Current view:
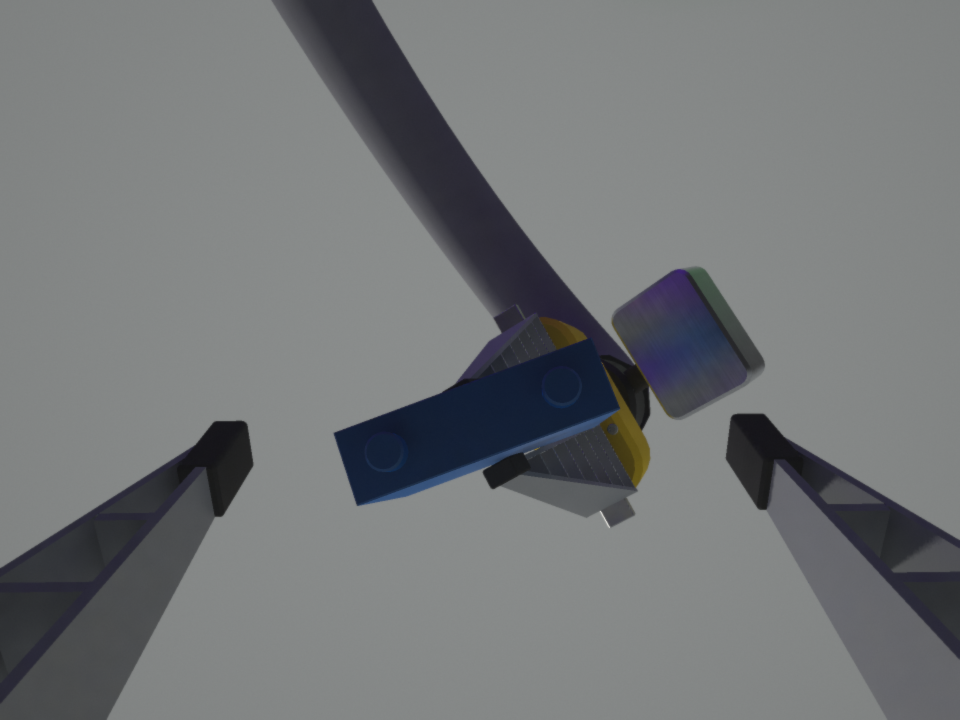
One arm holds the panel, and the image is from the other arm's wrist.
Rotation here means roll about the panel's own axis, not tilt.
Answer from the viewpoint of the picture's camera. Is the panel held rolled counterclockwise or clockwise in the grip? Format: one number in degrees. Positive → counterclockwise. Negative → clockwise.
-8

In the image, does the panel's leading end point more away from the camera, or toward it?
Toward

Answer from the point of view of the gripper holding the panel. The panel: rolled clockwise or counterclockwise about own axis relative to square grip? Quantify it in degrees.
Counterclockwise, 8°
